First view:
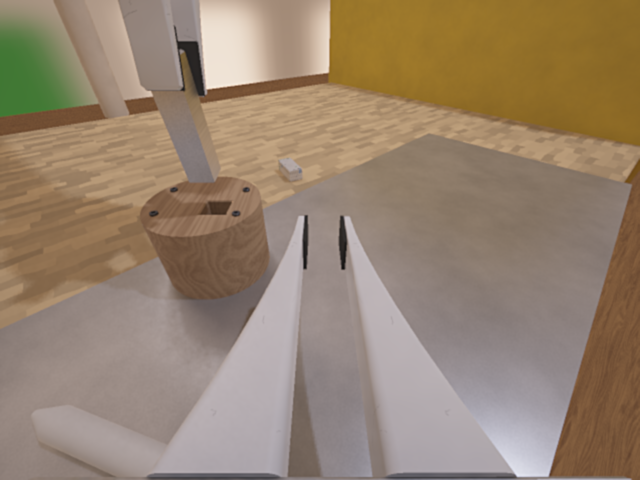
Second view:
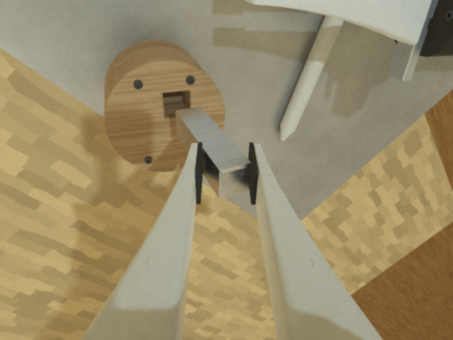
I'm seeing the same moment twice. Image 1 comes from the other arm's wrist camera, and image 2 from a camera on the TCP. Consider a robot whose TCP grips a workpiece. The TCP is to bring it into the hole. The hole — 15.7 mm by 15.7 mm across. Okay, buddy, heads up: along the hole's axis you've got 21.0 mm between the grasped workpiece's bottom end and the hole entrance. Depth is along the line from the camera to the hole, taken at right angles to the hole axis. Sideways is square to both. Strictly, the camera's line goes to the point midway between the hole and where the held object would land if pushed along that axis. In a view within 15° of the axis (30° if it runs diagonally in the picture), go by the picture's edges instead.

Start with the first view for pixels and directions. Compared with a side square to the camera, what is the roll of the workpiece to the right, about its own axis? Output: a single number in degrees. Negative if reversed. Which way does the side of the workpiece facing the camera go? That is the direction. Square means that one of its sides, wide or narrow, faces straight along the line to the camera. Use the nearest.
-26
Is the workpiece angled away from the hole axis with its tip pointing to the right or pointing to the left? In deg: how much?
Right, 4°
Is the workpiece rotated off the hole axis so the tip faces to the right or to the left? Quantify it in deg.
Right, 4°
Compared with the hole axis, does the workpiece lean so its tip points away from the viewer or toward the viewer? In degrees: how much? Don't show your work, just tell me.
Away, 6°
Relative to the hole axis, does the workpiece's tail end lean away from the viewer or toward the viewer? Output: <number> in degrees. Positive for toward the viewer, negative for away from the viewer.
+6
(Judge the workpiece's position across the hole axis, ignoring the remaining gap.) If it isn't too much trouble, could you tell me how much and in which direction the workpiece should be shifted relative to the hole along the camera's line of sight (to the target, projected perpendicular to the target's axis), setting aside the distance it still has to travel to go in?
1.7 mm away from the camera
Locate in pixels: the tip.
(206, 176)
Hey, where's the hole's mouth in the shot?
(216, 207)
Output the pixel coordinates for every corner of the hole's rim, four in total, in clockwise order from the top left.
(207, 200), (232, 200), (225, 214), (199, 214)
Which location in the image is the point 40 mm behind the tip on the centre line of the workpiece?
(178, 101)
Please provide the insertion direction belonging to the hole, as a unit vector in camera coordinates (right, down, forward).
[0.00, 0.78, 0.63]
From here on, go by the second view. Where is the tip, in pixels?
(188, 119)
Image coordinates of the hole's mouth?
(177, 105)
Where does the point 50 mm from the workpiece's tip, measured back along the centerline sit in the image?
(226, 170)
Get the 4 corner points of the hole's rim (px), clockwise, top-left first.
(162, 93), (190, 90), (191, 116), (165, 119)
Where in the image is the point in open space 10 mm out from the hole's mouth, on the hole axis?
(180, 111)
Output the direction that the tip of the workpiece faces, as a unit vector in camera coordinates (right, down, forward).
[-0.40, -0.54, 0.74]
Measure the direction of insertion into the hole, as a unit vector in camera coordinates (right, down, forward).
[-0.29, -0.54, 0.79]
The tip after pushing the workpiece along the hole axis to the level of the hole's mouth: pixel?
(180, 104)
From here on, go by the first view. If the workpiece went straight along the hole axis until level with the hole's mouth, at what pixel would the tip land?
(215, 208)
